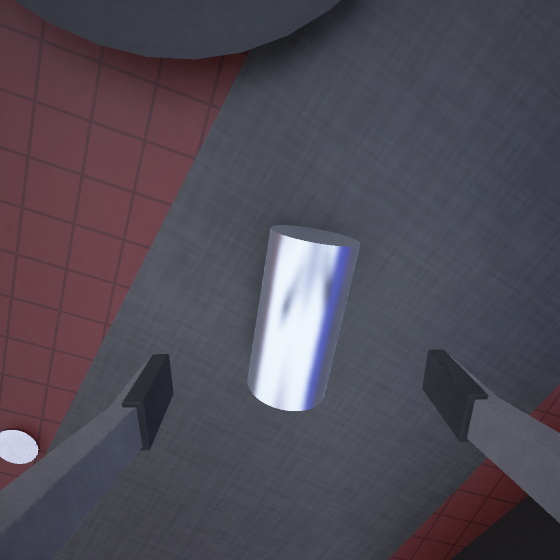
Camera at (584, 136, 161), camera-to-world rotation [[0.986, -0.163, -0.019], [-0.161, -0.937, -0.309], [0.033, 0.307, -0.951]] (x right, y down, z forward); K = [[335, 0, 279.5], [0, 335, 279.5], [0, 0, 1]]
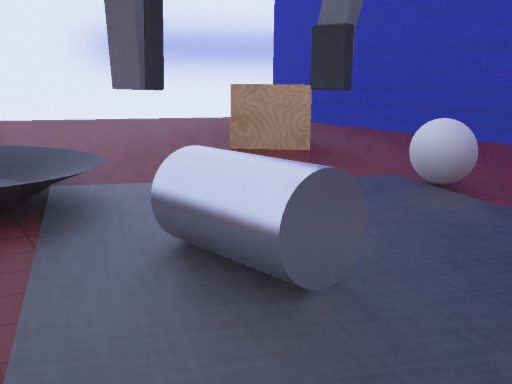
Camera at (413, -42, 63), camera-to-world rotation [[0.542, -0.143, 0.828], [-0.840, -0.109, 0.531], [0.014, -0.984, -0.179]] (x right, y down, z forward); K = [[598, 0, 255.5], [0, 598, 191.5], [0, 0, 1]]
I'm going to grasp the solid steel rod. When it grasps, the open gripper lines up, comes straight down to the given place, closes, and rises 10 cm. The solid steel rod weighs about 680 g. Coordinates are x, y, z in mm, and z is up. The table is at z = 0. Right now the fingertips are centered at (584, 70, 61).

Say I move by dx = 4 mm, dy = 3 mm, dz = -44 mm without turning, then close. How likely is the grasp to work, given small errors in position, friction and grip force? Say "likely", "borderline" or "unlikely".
borderline

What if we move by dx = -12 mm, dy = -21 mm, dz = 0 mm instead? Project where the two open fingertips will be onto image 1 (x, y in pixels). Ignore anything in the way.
(155, 430) and (393, 424)

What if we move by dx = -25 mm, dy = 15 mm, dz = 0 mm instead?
(85, 347) and (349, 343)
